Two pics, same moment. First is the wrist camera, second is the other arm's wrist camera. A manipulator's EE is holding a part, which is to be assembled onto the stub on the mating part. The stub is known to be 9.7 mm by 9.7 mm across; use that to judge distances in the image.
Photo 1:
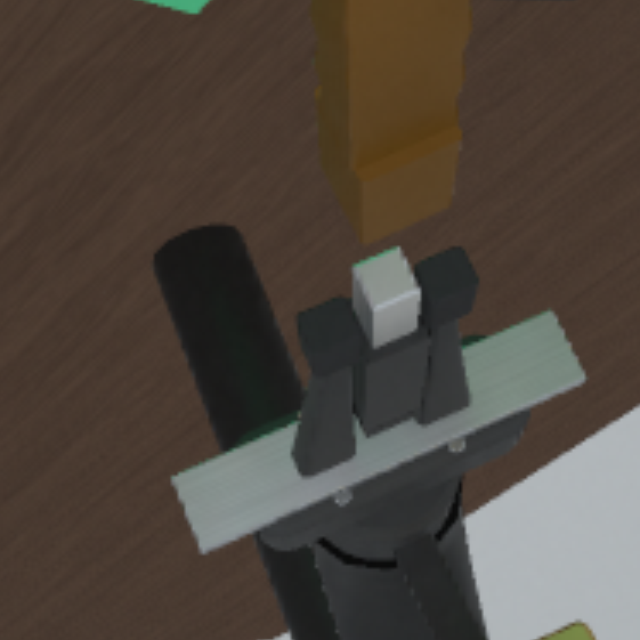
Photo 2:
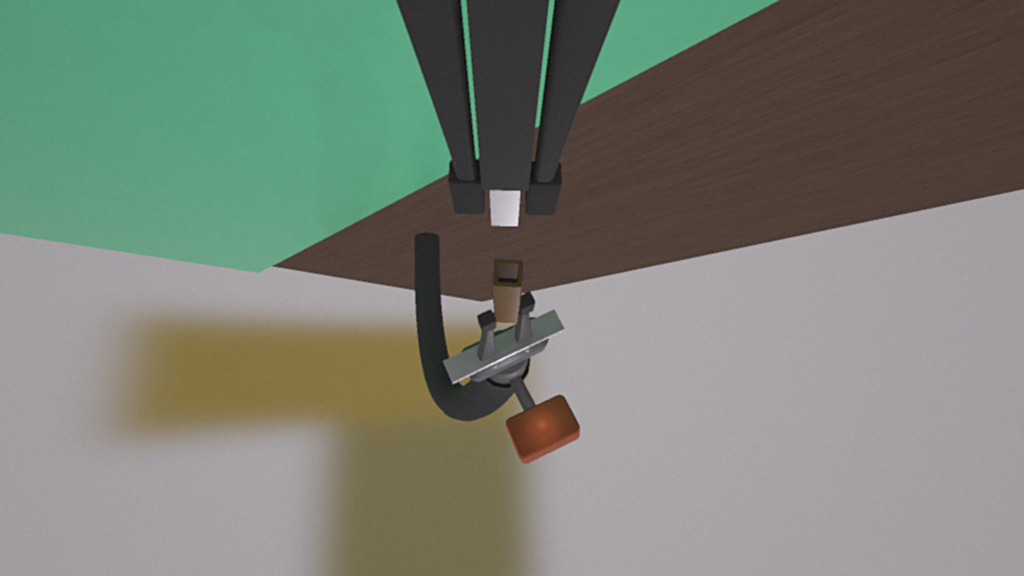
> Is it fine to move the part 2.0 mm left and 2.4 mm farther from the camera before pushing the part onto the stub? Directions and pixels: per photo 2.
No. Roll the part 2 degrees clockwise, as seen from its rear end. Then make that move, and slide it straight on.
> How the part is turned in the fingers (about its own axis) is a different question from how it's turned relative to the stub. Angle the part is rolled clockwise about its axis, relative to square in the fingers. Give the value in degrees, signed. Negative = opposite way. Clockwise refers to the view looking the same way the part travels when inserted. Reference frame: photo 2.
-28
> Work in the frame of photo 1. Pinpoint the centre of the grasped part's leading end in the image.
(385, 183)
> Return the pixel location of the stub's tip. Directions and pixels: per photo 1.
(386, 277)
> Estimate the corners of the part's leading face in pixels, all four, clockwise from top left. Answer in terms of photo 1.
(318, 162), (408, 121), (453, 205), (362, 248)
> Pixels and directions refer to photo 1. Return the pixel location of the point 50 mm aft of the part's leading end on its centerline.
(391, 19)
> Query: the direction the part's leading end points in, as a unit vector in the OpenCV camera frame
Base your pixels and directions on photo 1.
[-0.03, 0.30, 0.95]
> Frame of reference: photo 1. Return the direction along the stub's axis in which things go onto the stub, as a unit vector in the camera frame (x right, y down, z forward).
[-0.03, 0.30, 0.95]
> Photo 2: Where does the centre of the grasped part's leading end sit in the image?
(507, 272)
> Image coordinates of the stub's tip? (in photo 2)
(504, 215)
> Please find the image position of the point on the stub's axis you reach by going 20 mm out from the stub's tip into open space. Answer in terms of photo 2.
(504, 238)
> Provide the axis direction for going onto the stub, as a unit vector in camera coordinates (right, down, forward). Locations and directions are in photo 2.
[0.02, -0.33, -0.94]
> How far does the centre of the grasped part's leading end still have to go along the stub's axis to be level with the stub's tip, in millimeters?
54.1 mm
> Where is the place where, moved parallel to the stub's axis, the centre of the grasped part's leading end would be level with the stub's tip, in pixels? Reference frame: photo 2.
(509, 221)
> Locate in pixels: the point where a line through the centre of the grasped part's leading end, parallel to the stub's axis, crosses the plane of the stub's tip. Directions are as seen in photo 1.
(382, 293)
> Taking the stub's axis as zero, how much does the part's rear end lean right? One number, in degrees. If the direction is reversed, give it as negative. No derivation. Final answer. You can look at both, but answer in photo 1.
0
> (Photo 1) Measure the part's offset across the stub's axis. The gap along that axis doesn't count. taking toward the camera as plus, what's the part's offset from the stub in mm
+3.0 mm
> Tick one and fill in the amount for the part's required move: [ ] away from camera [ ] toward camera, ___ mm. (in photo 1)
Away from camera, 3.0 mm
